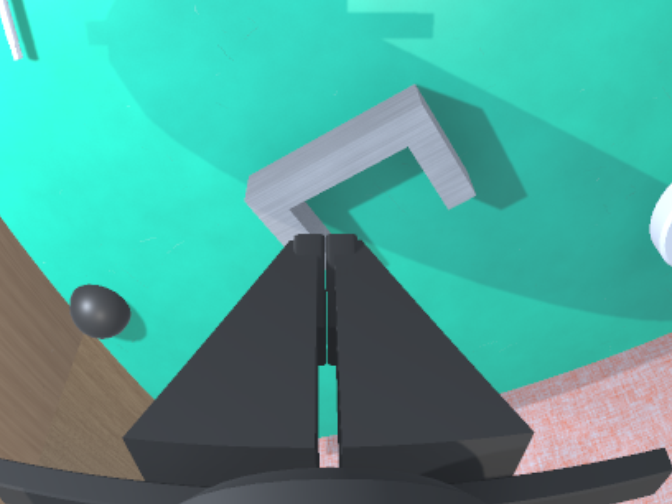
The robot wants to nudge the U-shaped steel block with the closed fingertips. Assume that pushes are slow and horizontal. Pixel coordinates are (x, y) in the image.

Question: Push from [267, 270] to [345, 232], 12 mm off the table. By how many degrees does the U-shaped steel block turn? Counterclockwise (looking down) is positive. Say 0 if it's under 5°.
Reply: 20
